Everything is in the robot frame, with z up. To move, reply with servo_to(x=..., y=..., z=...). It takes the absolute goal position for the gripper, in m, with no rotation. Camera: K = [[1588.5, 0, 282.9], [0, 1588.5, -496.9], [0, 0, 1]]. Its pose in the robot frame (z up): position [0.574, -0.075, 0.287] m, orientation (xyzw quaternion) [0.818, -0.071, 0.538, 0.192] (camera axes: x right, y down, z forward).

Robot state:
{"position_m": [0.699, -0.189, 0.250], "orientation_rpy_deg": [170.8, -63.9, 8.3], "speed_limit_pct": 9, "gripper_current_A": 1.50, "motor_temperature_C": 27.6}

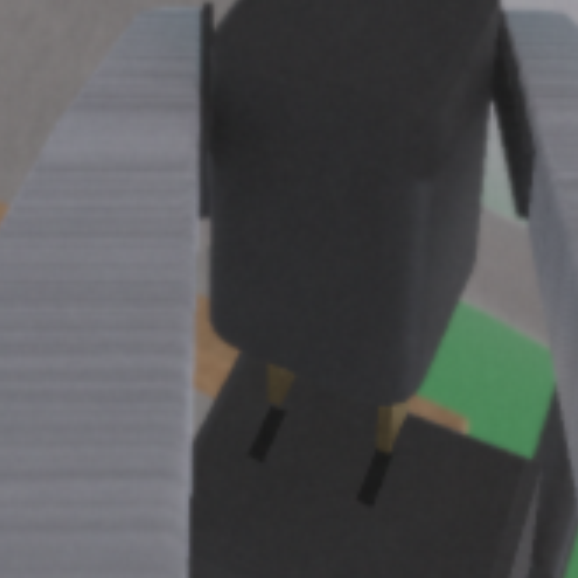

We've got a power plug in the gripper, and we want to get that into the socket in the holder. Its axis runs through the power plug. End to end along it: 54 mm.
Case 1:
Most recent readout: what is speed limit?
9%

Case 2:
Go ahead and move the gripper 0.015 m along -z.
servo_to(x=0.699, y=-0.189, z=0.235)
